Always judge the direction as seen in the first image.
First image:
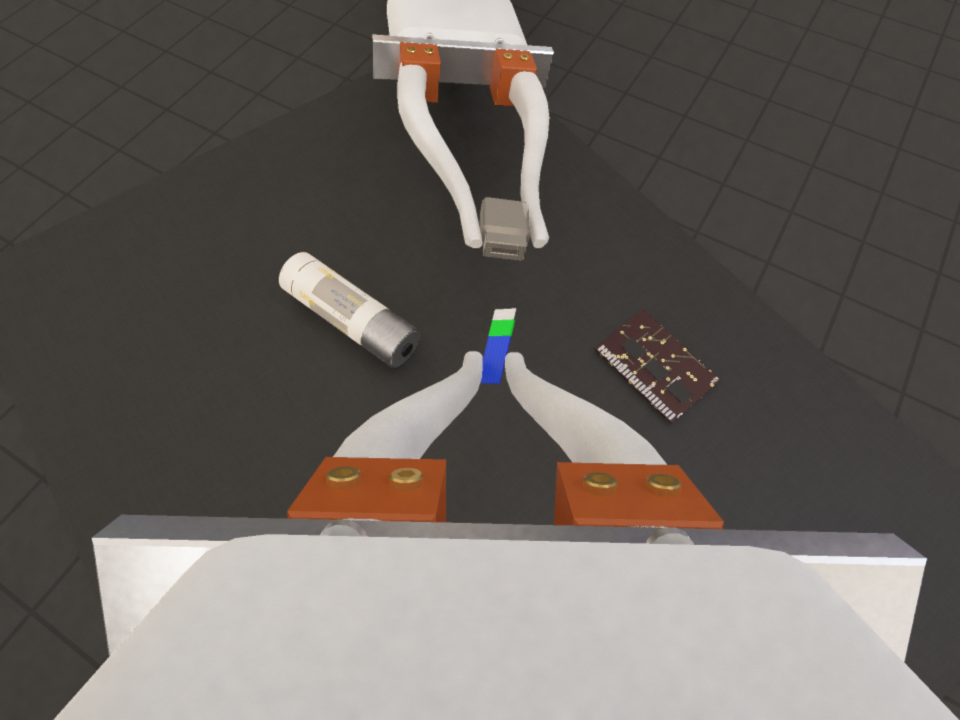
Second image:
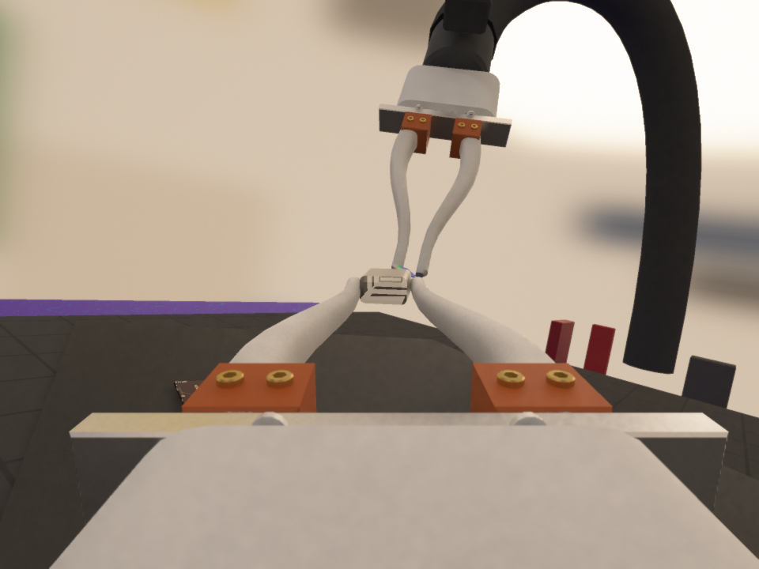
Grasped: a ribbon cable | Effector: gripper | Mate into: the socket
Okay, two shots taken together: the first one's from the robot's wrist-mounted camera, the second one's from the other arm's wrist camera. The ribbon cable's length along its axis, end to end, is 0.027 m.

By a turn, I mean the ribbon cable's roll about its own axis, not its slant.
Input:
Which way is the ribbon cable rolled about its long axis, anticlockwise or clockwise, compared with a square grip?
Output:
Anticlockwise
